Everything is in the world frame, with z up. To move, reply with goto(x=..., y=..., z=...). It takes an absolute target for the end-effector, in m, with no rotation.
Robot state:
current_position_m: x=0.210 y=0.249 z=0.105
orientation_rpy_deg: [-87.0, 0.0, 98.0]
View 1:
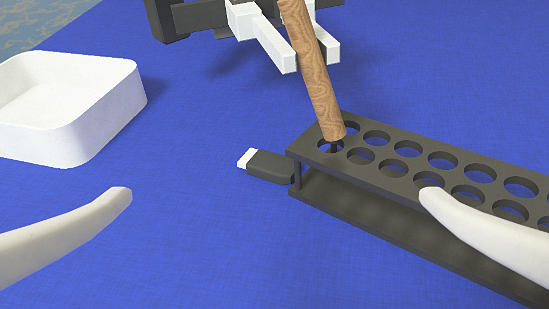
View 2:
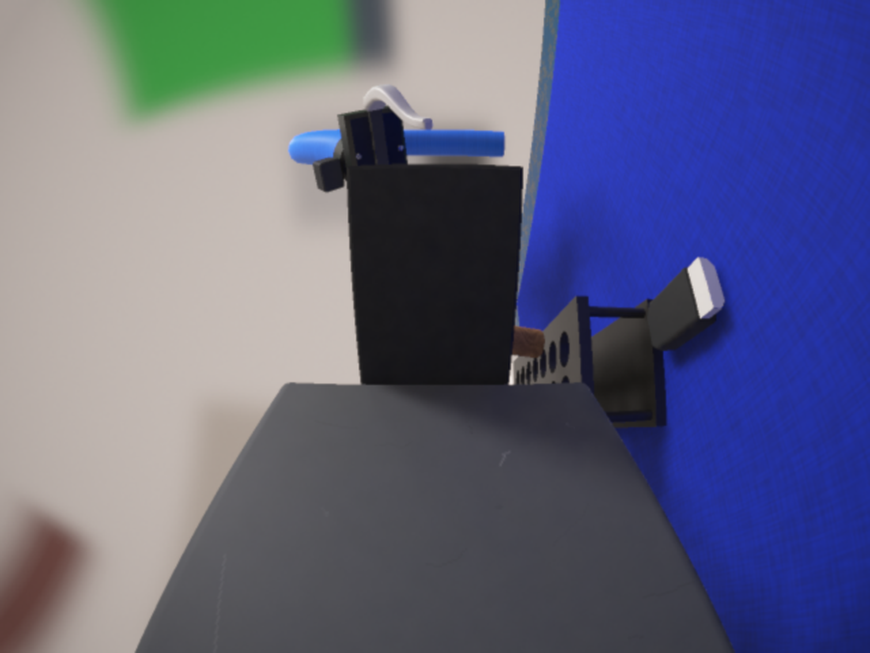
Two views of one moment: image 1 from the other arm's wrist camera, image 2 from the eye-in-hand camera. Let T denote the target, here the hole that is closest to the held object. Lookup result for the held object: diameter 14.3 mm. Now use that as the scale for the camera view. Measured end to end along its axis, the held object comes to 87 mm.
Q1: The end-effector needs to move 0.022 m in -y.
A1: goto(x=0.210, y=0.227, z=0.105)
